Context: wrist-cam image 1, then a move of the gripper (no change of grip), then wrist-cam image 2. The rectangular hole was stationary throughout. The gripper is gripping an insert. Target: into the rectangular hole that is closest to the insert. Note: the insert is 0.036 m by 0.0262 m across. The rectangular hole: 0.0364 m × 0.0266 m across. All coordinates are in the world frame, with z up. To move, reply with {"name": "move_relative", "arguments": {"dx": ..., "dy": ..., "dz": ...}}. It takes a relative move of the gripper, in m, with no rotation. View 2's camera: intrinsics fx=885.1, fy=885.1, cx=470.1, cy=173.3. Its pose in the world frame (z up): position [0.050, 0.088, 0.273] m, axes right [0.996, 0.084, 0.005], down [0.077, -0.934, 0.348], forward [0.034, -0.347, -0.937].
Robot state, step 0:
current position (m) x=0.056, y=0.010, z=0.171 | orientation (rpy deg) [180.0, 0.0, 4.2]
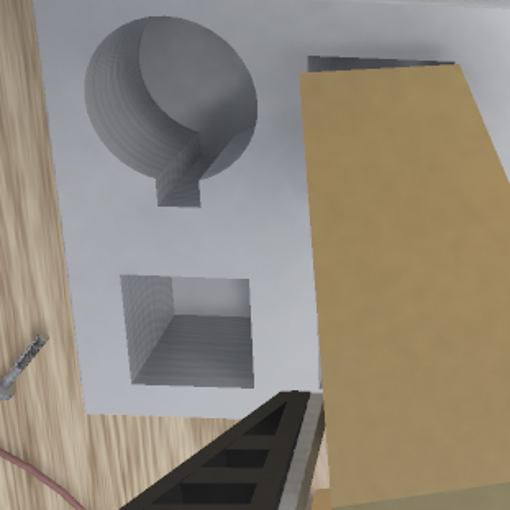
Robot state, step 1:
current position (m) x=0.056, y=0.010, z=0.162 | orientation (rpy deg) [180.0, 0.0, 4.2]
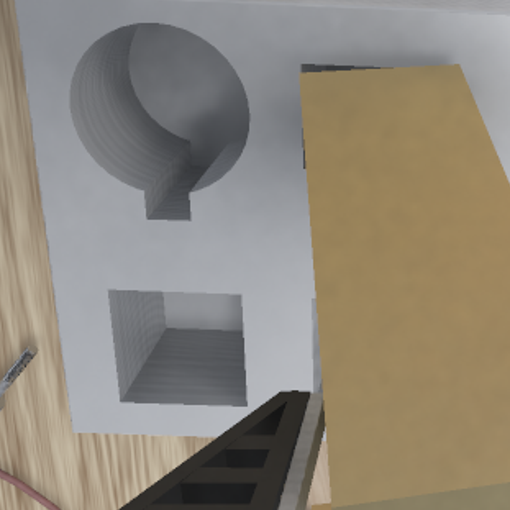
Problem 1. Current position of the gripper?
x=0.056, y=0.010, z=0.162
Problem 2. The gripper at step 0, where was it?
x=0.056, y=0.010, z=0.171
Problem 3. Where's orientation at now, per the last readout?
[180.0, 0.0, 4.2]
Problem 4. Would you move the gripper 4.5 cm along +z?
{"name": "move_relative", "arguments": {"dx": 0.000, "dy": 0.000, "dz": 0.045}}
